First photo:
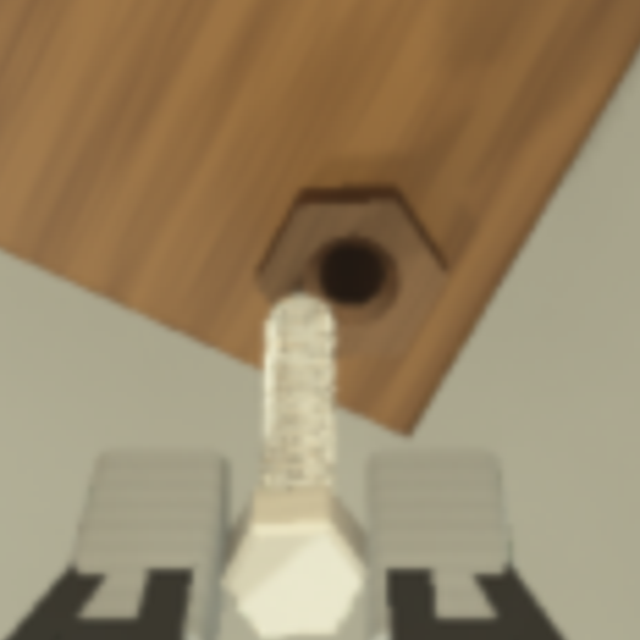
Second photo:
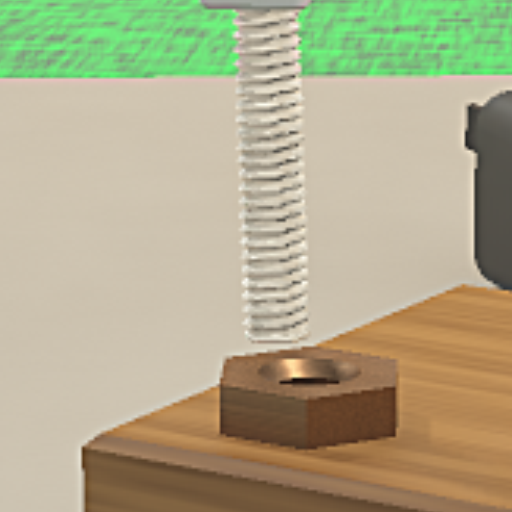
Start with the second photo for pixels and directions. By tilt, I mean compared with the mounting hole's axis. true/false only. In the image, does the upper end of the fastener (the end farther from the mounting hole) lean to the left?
true

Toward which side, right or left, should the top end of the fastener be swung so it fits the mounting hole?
right

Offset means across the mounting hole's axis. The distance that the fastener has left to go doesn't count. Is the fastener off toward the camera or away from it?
away

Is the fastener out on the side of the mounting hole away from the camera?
Yes

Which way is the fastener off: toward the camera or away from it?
Away from the camera, 4.9 mm.

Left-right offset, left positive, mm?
2.8 mm
